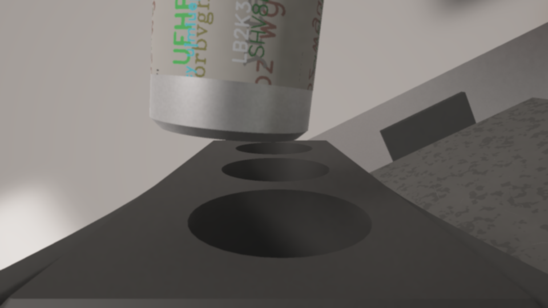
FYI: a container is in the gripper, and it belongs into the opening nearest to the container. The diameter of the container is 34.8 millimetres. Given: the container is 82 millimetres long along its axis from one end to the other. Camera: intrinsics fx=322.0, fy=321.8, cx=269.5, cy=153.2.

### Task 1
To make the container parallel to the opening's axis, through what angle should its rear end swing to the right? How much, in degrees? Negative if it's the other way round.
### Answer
-6
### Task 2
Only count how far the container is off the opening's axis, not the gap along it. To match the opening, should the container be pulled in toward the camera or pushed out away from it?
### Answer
Pulled in
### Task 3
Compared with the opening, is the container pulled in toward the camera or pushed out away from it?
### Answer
Pushed out
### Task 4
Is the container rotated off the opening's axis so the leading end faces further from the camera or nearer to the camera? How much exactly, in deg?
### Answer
Further, 1°
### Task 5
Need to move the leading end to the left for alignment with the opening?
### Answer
No
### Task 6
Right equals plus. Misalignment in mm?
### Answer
-11 mm
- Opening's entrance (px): [279, 214]
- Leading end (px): [230, 130]
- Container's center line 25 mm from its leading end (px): [239, 14]
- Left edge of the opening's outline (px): [189, 215]
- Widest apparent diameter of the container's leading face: 139 px
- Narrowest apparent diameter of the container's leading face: 17 px
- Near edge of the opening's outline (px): [288, 257]
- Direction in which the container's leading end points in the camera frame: [-0.10, 0.98, 0.18]
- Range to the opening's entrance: 7.4 cm
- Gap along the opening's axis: 18 mm
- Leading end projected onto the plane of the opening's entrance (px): [232, 208]
